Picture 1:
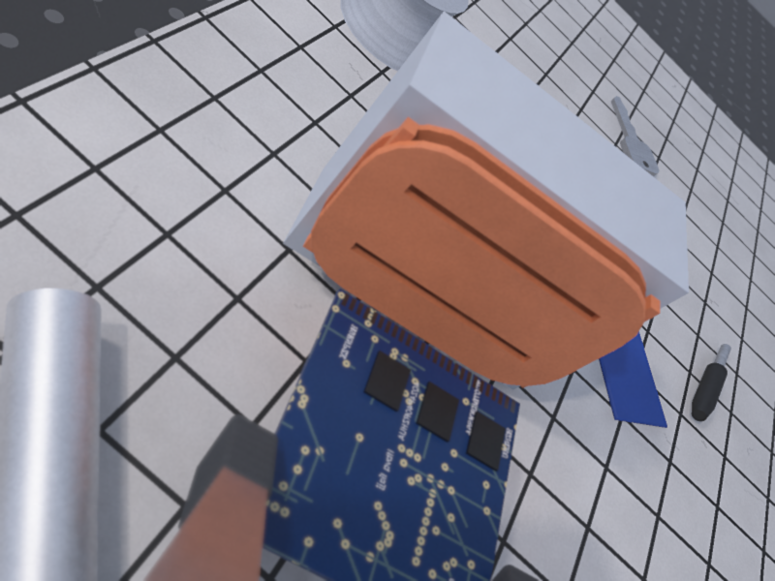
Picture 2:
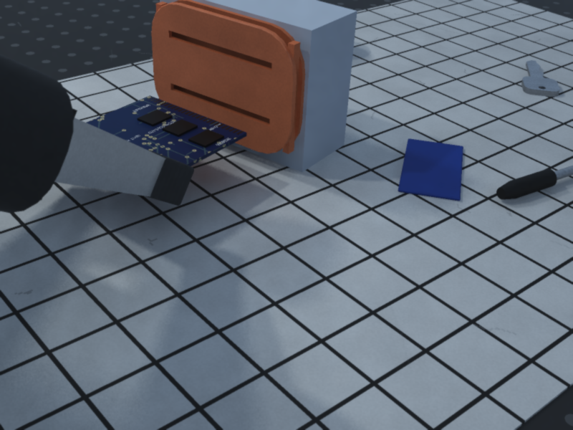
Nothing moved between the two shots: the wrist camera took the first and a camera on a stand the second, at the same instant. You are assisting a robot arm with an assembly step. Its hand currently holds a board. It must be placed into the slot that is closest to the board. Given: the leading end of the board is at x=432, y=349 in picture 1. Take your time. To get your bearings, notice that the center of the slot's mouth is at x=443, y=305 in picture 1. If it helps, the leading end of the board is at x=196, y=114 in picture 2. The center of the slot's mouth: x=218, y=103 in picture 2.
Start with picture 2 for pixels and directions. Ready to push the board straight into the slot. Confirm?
Yes. It's lined up and straight, so slide it straight in.
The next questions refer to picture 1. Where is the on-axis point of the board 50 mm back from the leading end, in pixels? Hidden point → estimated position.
x=374, y=547
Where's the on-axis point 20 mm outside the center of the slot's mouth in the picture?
x=426, y=367
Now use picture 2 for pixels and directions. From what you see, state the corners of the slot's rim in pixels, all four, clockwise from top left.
x=170, y=83, x=269, y=118, x=269, y=126, x=170, y=89
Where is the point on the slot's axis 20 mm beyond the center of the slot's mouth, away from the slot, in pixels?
x=187, y=118
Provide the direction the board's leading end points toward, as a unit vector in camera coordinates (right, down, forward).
[0.59, -0.41, 0.70]
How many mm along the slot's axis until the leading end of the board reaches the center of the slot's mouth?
14.2 mm
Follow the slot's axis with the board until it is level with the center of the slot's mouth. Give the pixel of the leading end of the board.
x=218, y=104
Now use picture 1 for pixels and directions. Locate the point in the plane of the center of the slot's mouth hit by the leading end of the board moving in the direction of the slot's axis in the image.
x=444, y=306
